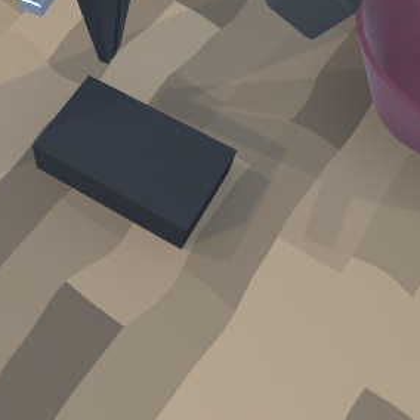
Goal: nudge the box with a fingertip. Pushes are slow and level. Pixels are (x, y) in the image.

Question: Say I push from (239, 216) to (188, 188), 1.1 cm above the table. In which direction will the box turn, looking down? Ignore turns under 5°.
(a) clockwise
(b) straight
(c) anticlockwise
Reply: b
